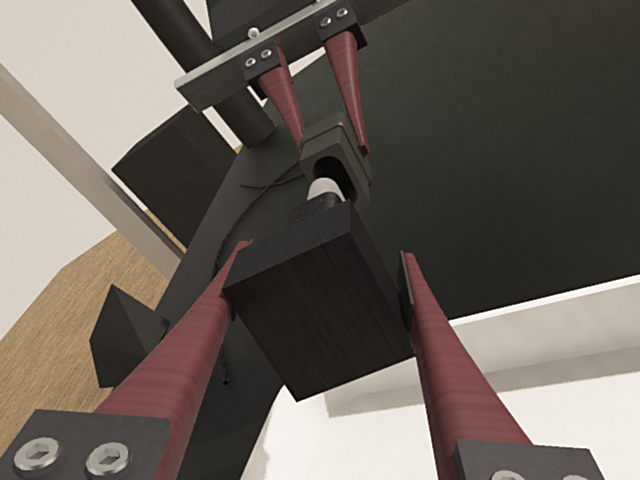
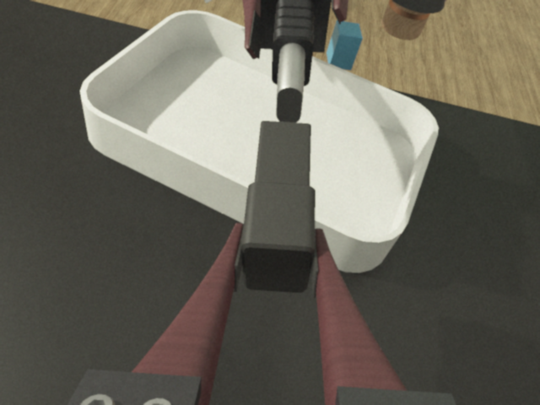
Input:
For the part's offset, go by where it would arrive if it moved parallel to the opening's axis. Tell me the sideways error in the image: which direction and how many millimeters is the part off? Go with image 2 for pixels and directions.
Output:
Right, 1 mm

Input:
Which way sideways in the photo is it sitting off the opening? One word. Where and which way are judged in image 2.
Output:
right
